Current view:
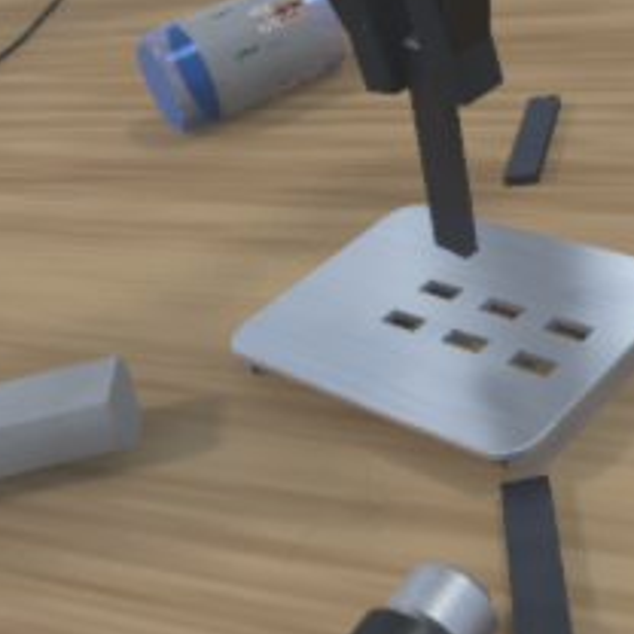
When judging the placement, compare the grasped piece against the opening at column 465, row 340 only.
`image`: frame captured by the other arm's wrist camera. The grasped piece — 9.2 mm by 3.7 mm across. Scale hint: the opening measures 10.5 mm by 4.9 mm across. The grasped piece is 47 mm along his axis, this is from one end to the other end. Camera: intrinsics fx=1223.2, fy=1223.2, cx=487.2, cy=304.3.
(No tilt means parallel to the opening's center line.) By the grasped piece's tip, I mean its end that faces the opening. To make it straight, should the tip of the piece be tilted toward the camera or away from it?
The tip should be tilted 5° toward the camera.
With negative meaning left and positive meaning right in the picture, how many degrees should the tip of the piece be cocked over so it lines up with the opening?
4°
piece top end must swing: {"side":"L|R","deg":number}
{"side":"L","deg":4}
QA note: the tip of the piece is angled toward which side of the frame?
Left
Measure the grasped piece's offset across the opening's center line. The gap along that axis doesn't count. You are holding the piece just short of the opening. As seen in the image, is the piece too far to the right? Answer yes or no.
Yes
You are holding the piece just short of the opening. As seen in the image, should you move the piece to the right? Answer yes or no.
No
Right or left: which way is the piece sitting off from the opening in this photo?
right
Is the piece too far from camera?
Yes
